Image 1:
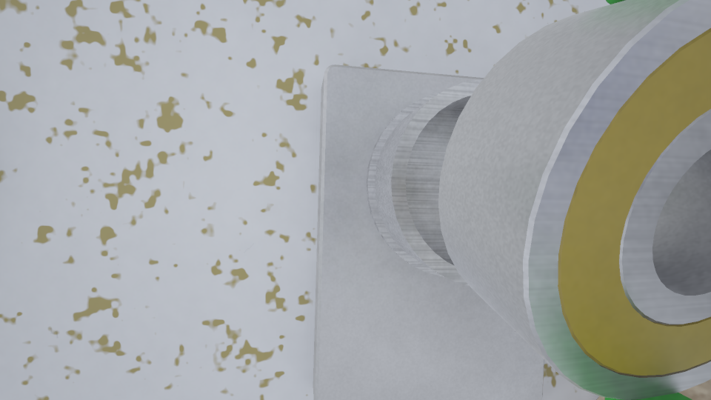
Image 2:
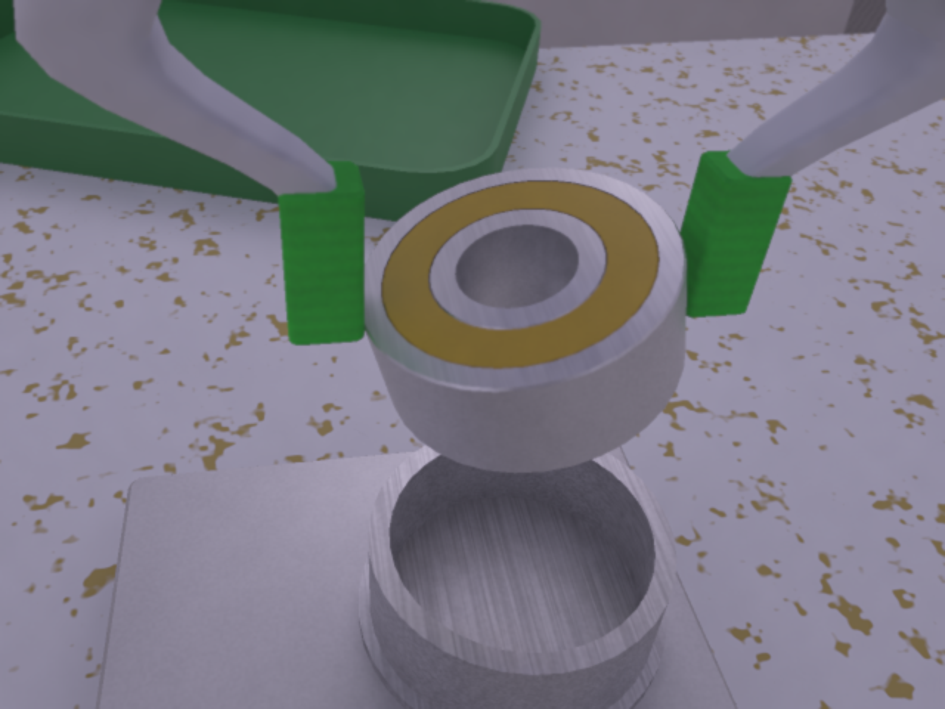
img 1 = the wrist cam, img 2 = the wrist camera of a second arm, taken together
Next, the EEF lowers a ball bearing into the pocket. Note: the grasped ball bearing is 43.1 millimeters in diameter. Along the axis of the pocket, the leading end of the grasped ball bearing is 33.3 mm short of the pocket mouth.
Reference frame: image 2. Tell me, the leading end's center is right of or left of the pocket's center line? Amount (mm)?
2.5 mm left
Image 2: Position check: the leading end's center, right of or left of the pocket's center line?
left
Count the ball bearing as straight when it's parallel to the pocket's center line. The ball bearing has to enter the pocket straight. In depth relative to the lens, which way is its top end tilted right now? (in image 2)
Toward the lens
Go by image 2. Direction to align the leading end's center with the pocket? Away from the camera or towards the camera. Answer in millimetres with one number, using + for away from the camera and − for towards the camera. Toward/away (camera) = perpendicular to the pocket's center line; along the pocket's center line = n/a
-6.3
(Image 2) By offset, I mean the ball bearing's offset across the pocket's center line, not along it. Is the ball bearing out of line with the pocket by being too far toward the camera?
No
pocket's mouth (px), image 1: [492, 184]
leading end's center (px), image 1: [579, 180]
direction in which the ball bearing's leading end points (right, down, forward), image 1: [-0.22, -0.28, 0.94]
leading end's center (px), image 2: [532, 350]
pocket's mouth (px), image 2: [522, 532]
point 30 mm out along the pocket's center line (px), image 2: [543, 398]
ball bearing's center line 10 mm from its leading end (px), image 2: [522, 300]
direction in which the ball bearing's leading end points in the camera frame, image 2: [0.19, 0.67, 0.72]
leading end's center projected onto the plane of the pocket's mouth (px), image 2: [511, 501]
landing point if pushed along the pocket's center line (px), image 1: [466, 184]
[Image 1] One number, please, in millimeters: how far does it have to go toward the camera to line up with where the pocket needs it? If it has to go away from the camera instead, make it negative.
-6.8 mm
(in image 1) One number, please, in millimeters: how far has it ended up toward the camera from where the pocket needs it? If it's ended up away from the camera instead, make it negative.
+6.8 mm
